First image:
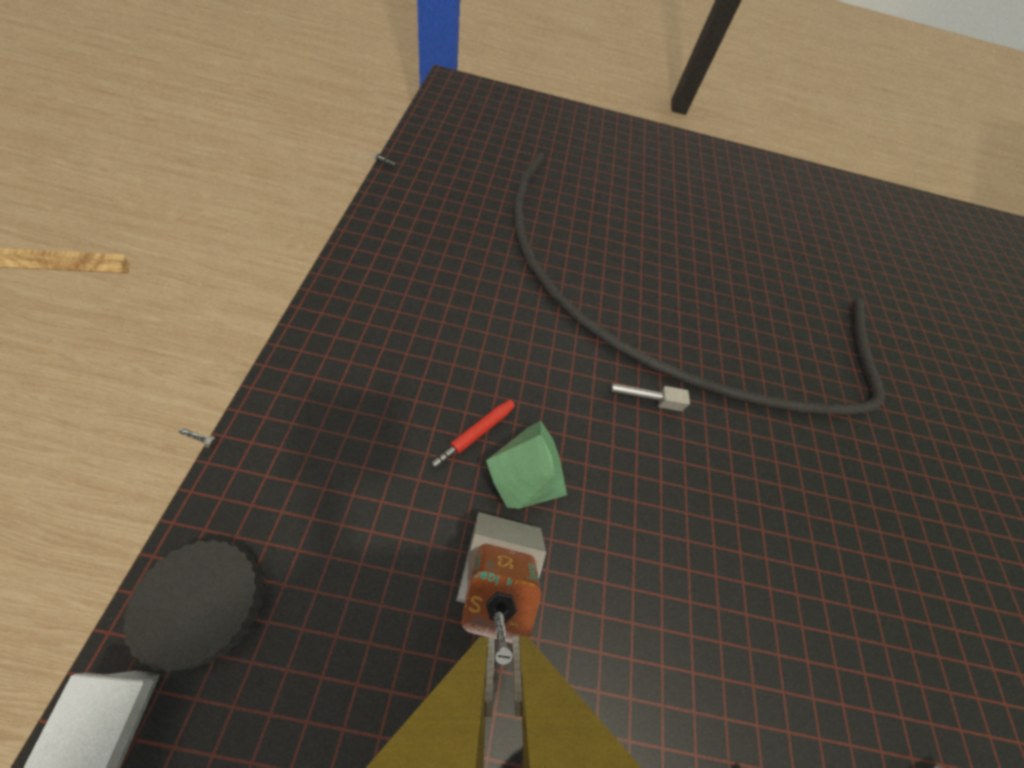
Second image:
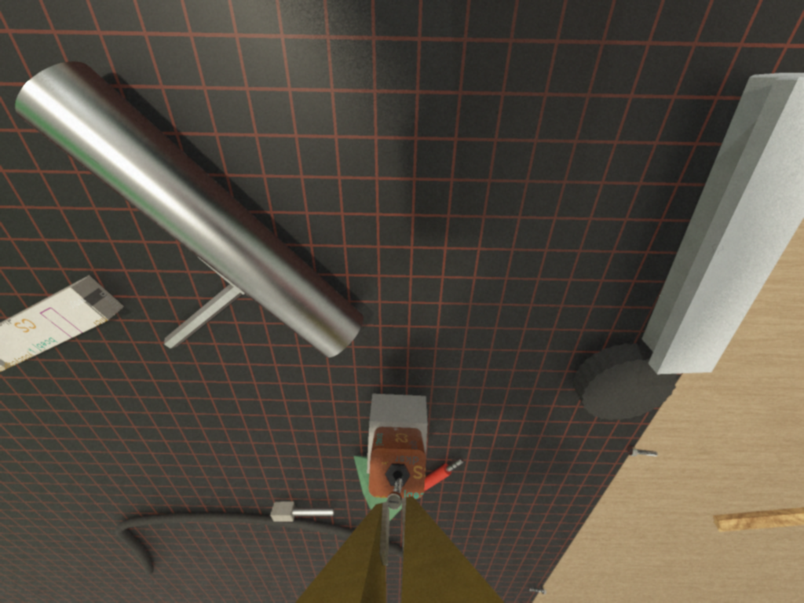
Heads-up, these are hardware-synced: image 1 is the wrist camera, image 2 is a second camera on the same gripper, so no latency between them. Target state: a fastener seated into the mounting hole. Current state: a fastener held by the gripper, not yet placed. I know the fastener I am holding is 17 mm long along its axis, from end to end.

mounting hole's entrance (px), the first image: (501, 608)
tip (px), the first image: (498, 616)
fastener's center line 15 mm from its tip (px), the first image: (503, 651)
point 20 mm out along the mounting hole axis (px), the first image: (500, 646)
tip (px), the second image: (399, 482)
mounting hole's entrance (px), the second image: (397, 475)
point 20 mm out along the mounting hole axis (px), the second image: (397, 504)
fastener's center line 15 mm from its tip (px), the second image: (394, 499)
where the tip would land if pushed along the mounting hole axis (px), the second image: (399, 475)
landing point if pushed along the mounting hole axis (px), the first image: (498, 608)
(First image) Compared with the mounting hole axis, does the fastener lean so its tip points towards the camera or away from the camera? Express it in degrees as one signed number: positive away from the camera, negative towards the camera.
-8
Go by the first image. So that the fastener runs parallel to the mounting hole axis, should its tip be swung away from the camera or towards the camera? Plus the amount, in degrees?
away, 8 deg
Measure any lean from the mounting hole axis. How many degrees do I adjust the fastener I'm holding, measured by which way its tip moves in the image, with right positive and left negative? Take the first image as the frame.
6°
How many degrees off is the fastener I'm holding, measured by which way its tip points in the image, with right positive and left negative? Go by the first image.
-6°
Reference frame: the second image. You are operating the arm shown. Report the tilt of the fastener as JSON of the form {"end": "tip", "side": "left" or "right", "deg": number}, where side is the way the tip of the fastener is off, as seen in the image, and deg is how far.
{"end": "tip", "side": "right", "deg": 8}
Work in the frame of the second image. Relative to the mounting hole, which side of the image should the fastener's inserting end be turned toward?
Left
